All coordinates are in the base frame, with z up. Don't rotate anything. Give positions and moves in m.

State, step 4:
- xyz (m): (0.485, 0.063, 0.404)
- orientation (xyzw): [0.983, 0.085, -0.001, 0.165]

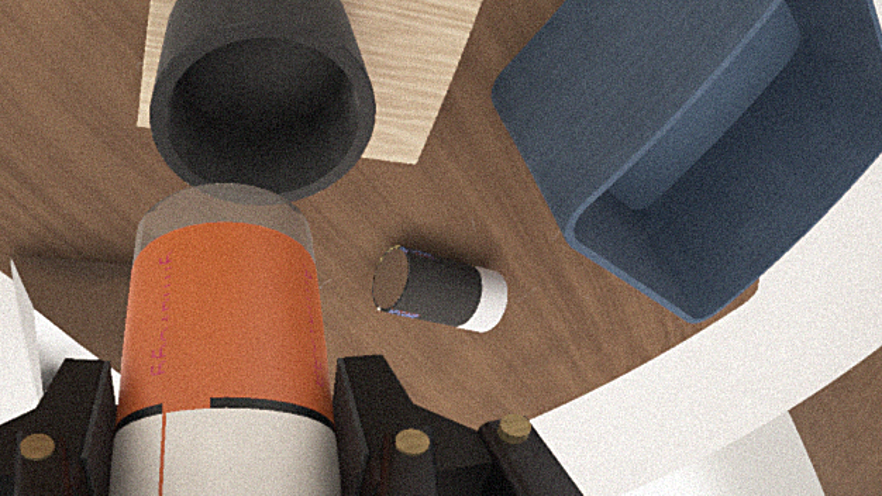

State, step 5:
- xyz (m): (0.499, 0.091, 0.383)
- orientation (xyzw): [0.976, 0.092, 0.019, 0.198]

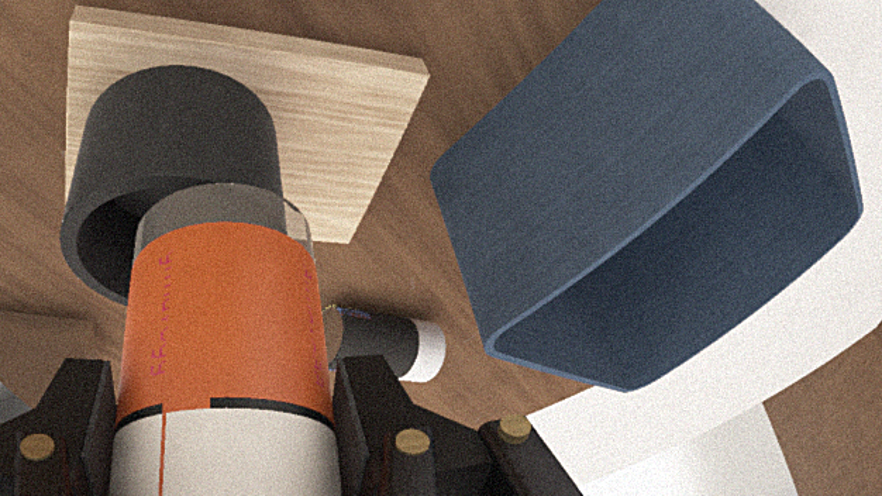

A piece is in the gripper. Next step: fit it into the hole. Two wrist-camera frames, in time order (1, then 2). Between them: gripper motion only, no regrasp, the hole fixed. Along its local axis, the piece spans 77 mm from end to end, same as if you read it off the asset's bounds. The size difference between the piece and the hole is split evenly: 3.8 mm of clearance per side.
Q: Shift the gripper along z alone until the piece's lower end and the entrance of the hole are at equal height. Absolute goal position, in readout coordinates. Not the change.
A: (0.499, 0.091, 0.381)

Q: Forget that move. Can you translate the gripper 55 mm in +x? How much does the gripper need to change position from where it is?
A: (0.055, 0.000, 0.000)

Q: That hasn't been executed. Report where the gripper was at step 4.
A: (0.485, 0.063, 0.404)
